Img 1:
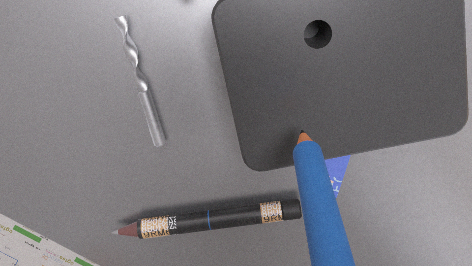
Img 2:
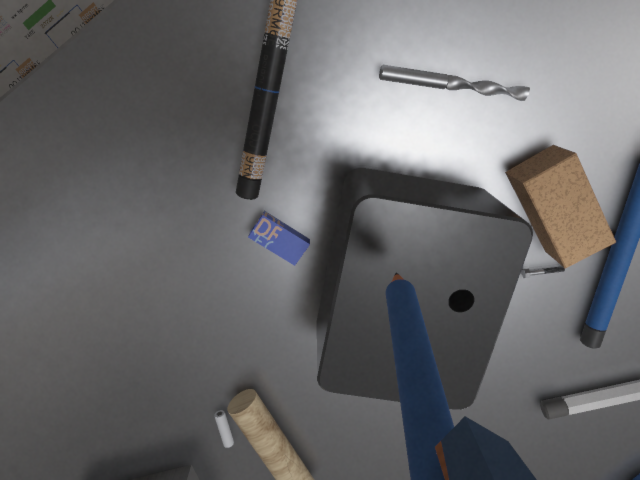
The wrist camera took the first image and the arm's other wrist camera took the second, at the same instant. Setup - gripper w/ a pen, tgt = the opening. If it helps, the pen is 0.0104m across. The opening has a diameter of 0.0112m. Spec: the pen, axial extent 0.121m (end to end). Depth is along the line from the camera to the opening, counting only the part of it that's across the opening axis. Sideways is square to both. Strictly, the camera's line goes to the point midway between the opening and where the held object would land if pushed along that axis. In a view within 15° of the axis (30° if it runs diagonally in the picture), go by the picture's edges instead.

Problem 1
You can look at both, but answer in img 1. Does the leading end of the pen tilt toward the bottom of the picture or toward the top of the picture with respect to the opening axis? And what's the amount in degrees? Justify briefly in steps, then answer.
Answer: Leading end at (302, 131)
50 mm back along its center line: (319, 205)
If it were straight, that would be at (324, 189)
The difference has a component of 16.3 px toward the bottom of the picture
At about 3.06 px/mm, that's 16.3 / 3.06 = 5.3 mm
Its rear end leans asin(5.3 / 50) = 6° that way, so its leading end points toward the top of the picture
Answer: Up, 6 degrees
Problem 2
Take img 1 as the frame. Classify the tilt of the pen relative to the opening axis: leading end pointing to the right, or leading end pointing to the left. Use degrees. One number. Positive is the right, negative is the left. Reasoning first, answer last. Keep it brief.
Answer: Leading end at (302, 131)
50 mm back along its center line: (319, 205)
If it were straight, that would be at (324, 189)
The difference has a component of 4.4 px to the left
At about 3.42 px/mm, that's 4.4 / 3.42 = 1.3 mm
Its rear end leans asin(1.3 / 50) = 1° that way, so its leading end points to the right
Answer: 1
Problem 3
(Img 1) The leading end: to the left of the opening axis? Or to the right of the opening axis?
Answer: Left
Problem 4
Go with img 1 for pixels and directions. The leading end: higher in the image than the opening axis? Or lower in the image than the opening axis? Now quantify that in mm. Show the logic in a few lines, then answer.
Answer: Leading end at (302, 131), opening at (317, 34)
Gap along the axis ≈ 12.7 mm
Pushed straight in, it lands at (298, 120)
Its miss has a component of 86.5 px toward the bottom of the picture
Scale that way ≈ 2.42 px/mm
Offset = 86.5 / 2.42 = 35.7 mm
Answer: Lower, 35.7 mm
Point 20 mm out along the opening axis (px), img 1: (327, 42)
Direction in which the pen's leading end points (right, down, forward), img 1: [0.03, -0.44, 0.90]
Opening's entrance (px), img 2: (461, 301)
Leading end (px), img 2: (396, 273)
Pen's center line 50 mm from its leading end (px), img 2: (409, 337)
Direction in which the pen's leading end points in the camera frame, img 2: [0.09, -0.29, 0.95]
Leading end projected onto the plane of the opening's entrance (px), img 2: (391, 260)
